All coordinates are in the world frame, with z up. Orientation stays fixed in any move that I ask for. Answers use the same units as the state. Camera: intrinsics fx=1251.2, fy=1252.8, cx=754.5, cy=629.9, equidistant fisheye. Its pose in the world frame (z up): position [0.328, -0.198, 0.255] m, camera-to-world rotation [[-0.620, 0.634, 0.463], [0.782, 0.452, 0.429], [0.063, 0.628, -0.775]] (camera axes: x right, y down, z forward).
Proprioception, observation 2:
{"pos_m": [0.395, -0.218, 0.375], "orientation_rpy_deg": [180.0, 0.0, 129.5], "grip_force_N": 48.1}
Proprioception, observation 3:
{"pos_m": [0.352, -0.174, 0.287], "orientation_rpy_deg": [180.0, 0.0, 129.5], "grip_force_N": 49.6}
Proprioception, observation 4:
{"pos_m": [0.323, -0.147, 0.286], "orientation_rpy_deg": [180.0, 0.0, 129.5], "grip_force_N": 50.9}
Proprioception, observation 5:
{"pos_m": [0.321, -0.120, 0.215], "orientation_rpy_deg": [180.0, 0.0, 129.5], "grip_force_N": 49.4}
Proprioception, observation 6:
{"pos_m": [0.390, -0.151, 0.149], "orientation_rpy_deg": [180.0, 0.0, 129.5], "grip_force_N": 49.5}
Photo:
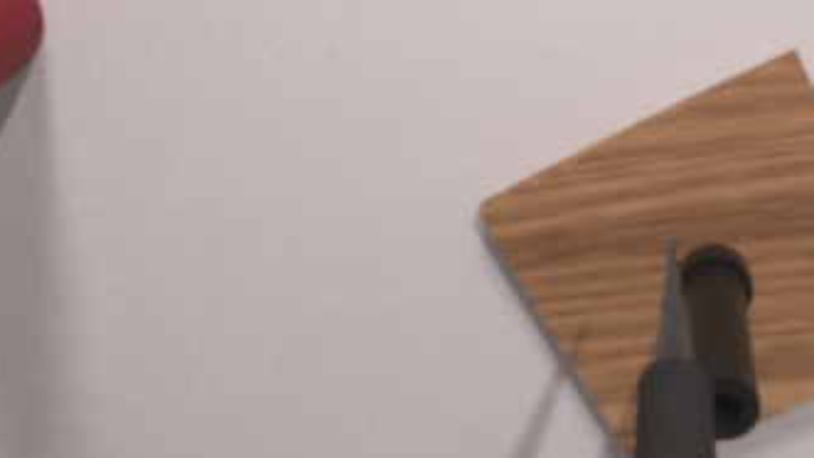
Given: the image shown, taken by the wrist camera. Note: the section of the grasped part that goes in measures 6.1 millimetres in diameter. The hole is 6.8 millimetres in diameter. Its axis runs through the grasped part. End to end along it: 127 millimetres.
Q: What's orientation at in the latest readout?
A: [180.0, 0.0, 129.5]
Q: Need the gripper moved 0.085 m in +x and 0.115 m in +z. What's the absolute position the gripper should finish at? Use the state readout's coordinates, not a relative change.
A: [0.475, -0.151, 0.264]
